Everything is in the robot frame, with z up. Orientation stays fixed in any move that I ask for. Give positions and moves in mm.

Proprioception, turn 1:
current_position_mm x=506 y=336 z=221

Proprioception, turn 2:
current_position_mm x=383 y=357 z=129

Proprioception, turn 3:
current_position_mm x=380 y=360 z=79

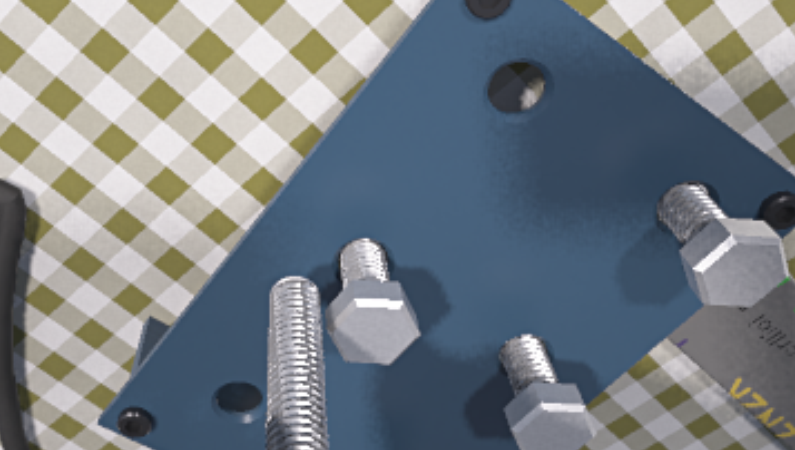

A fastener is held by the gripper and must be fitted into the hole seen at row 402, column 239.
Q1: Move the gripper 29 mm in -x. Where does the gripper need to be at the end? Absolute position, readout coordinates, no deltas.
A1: x=351 y=360 z=79
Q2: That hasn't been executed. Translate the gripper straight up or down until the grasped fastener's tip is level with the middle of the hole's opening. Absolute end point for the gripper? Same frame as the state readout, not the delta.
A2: x=380 y=360 z=68
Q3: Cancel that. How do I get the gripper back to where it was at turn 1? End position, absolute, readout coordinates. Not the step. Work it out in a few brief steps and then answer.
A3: Now at x=380 y=360 z=79
Move by x=126 y=-24 z=142
x: 380 + 126 = 506
y: 360 - 24 = 336
z: 79 + 142 = 221
Answer: x=506 y=336 z=221
